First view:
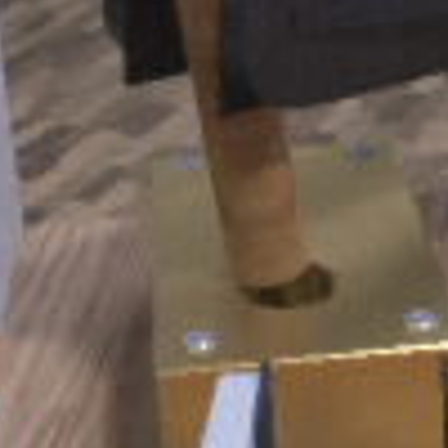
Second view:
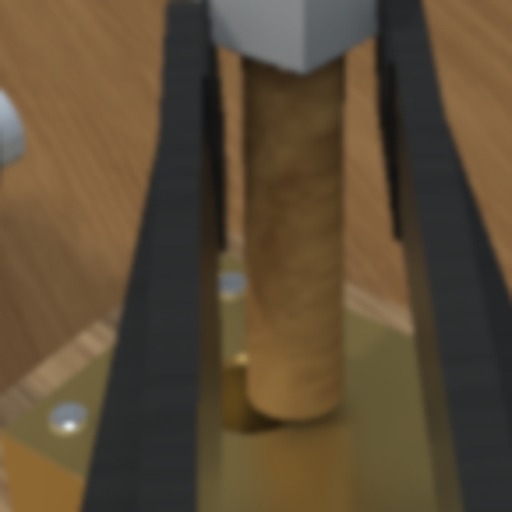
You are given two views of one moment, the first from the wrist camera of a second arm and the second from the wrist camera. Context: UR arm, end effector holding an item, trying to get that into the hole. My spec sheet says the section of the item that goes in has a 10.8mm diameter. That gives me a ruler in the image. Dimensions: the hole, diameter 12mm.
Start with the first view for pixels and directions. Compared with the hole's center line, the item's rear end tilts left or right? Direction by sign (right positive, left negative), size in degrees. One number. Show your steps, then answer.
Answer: Tip at x=269, y=266
20 mm back along its center line: x=244, y=133
If it were straight, that would be at x=261, y=130
The difference has a component of 16.9 px left
At about 7.7 px/mm, that's 16.9 / 7.7 = 2.2 mm
Its rear end leans asin(2.2 / 20) = 6° that way, so its tip points right
Final answer: -6
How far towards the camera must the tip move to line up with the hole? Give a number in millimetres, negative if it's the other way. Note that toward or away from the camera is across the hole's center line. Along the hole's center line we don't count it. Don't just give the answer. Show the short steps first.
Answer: The first view: tip at x=269, y=266, hole at x=289, y=283
The second view: tip at x=295, y=389, hole at x=254, y=392
Let g be the gap along the axis, d the offset away from the first view's camera, and s the offset to the right in the first view
s ≈ -2.5 mm
In the first view it looks 2.5 mm out along the axis: 0.88 g + 0.47 d = 2.5
In the second view it looks -0.2 mm out along the axis: 0.75 g - 0.48 d - 0.45 s = -0.2
Solving: g = 0.7 mm, d = 3.9 mm
Final answer: 3.9
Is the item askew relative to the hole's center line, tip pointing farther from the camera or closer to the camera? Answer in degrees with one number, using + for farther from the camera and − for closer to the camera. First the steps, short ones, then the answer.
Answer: Tip at x=269, y=266
20 mm back along its center line: x=244, y=133
If it were straight, that would be at x=261, y=130
The difference has a component of 1.4 px closer to the camera
At about 2.93 px/mm, that's 1.4 / 2.93 = 0.5 mm
Its rear end leans asin(0.5 / 20) = 1° that way, so its tip points farther from the camera
Final answer: 1
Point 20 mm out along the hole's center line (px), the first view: x=281, y=146
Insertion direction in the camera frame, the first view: [0.03, 0.92, 0.39]
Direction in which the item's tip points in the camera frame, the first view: [0.14, 0.90, 0.41]
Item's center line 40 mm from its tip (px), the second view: x=293, y=63
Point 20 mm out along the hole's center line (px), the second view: x=241, y=246
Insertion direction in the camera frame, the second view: [0.06, 0.90, 0.43]
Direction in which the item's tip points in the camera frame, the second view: [0.01, 0.94, 0.34]
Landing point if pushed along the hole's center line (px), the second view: x=295, y=394
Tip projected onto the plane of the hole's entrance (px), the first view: x=270, y=271
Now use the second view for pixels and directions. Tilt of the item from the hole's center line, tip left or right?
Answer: Left
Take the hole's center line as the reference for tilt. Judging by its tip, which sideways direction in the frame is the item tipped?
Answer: Left
